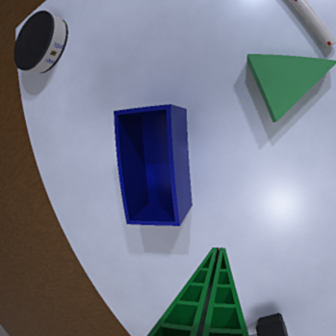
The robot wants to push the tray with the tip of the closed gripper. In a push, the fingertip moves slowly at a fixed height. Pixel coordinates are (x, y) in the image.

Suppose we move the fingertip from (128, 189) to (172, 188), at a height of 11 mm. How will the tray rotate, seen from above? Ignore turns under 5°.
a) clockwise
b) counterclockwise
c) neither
b

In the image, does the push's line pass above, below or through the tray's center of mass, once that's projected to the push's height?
Below it

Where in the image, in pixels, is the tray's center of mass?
(157, 162)

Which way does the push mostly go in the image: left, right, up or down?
right
